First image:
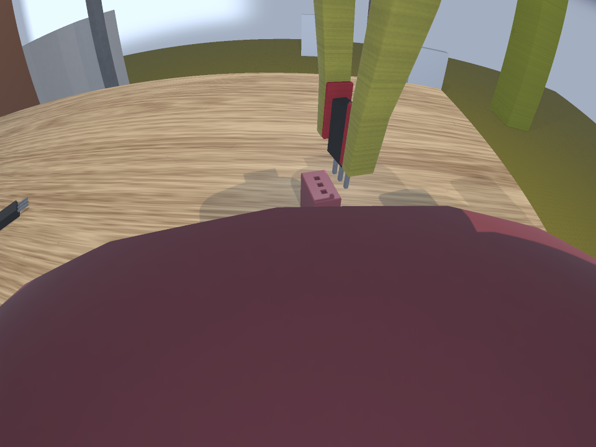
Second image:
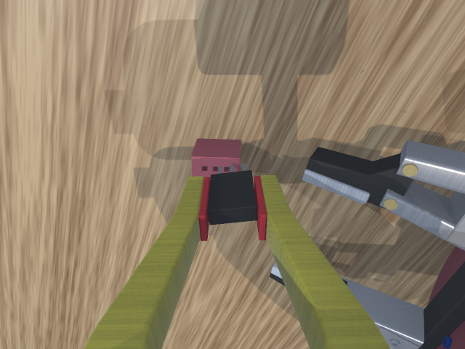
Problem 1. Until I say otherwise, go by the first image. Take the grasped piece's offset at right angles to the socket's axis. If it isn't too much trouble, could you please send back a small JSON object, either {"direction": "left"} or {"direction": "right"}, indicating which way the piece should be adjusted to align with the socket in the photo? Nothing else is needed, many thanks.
{"direction": "left"}

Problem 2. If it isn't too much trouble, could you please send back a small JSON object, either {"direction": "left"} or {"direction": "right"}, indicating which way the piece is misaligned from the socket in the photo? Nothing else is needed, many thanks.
{"direction": "right"}

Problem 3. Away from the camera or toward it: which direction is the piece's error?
Toward the camera.

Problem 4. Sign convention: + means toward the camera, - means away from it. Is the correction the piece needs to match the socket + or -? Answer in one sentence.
The correction is -.

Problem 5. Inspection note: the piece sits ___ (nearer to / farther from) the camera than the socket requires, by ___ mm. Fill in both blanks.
Nearer to, 5 mm

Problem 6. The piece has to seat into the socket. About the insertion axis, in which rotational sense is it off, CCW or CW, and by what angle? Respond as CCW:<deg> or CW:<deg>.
CCW:8

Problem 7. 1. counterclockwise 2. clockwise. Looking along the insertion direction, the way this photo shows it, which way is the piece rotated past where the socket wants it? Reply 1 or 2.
1

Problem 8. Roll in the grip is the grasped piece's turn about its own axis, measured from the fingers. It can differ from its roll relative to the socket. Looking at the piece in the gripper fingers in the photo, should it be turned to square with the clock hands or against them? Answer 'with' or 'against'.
with

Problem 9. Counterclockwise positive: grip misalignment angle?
+6°

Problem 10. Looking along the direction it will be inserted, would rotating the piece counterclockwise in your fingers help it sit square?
No
